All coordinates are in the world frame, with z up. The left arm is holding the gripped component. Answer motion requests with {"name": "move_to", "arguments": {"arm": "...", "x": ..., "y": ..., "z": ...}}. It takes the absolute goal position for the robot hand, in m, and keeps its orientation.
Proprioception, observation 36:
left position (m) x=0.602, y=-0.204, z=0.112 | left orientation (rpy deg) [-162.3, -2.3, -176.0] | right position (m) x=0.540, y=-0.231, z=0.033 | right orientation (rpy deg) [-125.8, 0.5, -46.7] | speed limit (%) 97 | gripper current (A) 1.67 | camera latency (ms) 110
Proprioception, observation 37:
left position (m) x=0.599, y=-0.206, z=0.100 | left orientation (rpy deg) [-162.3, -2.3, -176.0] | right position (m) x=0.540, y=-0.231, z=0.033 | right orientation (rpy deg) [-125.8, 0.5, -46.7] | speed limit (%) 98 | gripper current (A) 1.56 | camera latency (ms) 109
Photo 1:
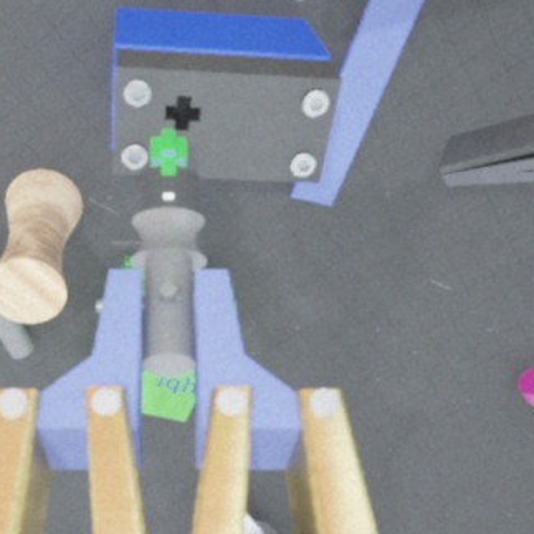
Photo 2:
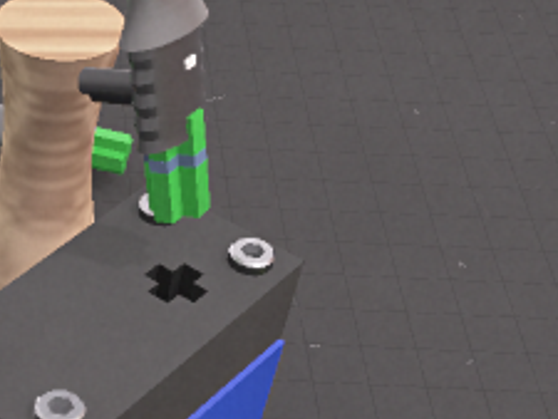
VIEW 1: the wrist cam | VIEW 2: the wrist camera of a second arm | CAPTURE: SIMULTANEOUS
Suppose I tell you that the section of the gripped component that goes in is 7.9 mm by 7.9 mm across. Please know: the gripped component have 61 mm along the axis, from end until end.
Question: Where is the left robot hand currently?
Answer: x=0.599, y=-0.206, z=0.100
